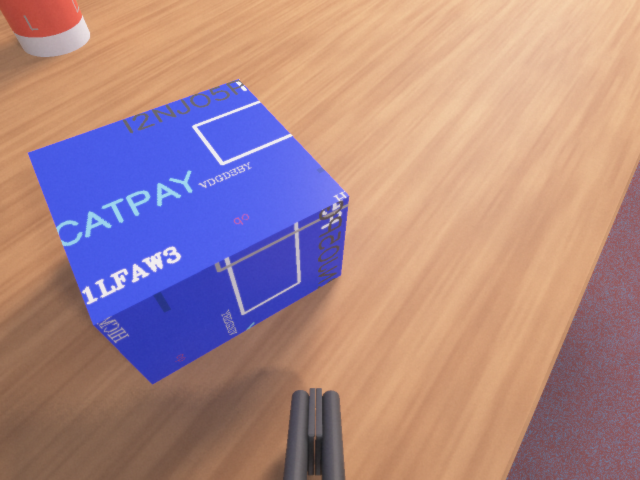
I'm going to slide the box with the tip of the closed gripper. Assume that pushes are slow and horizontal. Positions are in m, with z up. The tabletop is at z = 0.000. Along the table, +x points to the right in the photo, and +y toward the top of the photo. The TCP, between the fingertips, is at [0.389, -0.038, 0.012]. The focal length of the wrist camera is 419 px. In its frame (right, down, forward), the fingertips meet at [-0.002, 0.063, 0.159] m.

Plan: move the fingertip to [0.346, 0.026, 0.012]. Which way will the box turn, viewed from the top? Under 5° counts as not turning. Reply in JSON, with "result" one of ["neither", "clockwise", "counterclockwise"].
{"result": "neither"}

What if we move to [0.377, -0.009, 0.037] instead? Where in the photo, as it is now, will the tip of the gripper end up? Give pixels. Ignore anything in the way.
[285, 308]

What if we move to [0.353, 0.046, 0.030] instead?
[240, 207]

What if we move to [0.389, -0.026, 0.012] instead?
[315, 375]
